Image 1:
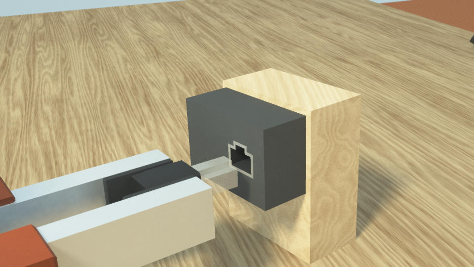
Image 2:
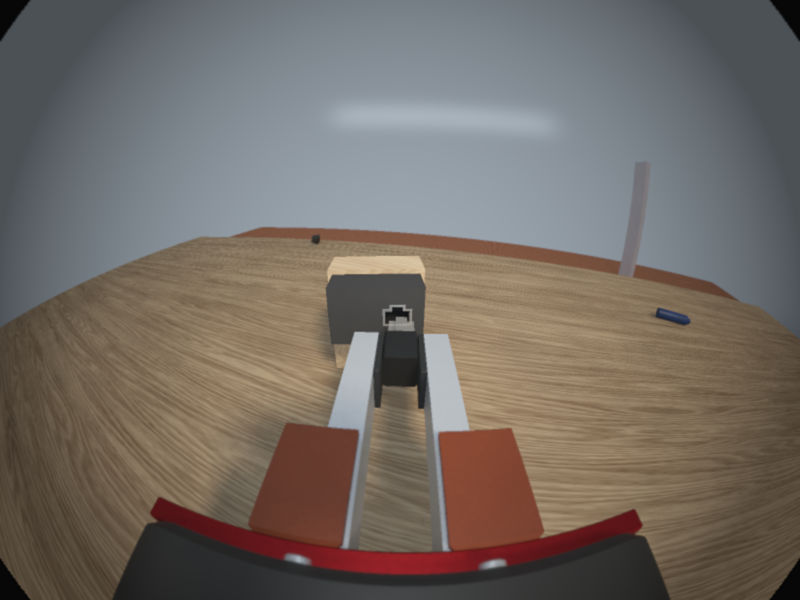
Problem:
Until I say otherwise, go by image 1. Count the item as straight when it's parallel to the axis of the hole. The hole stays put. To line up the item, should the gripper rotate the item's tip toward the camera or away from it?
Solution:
Rotate the tip 4° away from the camera.
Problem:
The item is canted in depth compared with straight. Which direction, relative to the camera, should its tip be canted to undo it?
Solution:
Away from the camera
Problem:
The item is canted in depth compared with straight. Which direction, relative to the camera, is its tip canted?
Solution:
Toward the camera
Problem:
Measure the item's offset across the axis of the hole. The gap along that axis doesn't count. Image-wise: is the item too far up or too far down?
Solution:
Too far down
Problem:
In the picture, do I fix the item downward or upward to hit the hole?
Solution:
Fix it upward in the picture.
